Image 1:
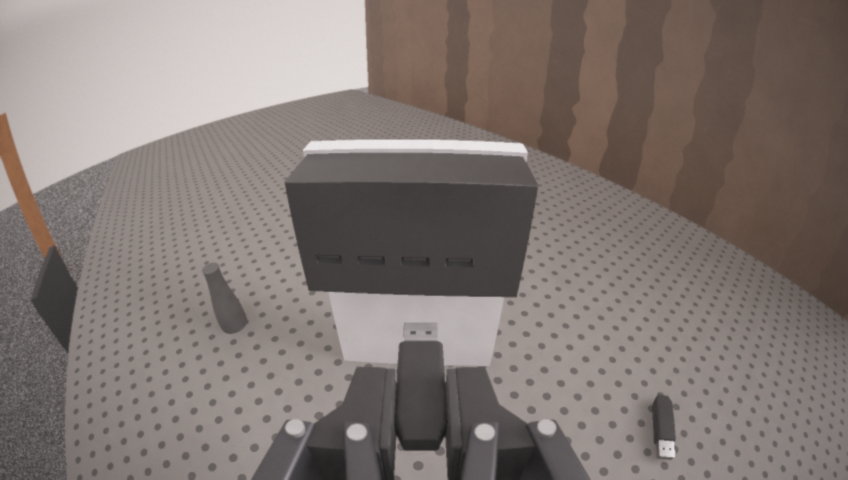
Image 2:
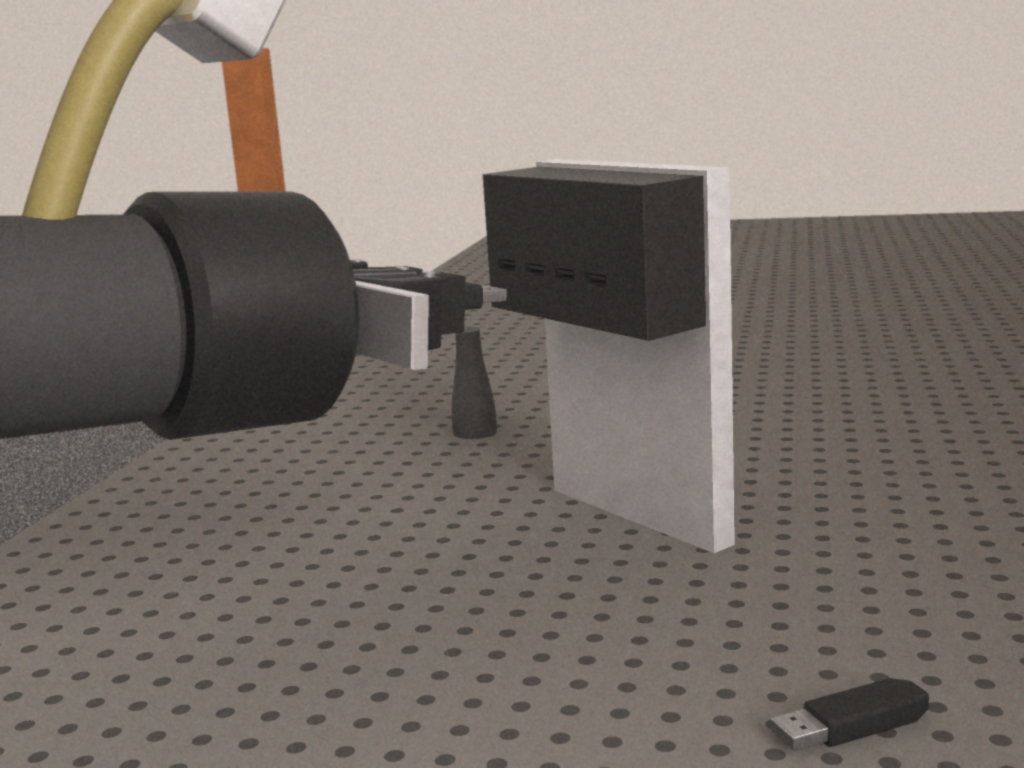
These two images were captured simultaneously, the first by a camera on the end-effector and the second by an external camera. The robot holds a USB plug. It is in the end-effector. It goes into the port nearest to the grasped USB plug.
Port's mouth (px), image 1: [414, 261]
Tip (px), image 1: [420, 326]
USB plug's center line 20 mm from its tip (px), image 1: [420, 367]
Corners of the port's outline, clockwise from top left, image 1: [400, 256], [429, 257], [429, 266], [400, 265]
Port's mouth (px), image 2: [564, 274]
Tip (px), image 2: [496, 293]
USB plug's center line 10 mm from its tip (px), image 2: [476, 294]
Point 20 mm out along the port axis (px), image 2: [524, 282]
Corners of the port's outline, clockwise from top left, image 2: [553, 267], [573, 270], [574, 282], [554, 279]
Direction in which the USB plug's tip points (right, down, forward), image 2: [0.77, -0.10, 0.63]
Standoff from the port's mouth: 36.8 mm
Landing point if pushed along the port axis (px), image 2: [570, 277]
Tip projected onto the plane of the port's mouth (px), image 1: [424, 263]
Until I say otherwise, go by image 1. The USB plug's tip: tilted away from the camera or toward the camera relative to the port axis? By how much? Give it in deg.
Away, 7.1°
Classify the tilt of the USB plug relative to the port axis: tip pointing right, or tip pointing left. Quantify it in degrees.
Left, 2.1°
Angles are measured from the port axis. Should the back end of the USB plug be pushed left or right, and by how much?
Left, 2.1°
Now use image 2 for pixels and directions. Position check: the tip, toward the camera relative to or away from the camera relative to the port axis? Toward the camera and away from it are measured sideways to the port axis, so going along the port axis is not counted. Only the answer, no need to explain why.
Toward
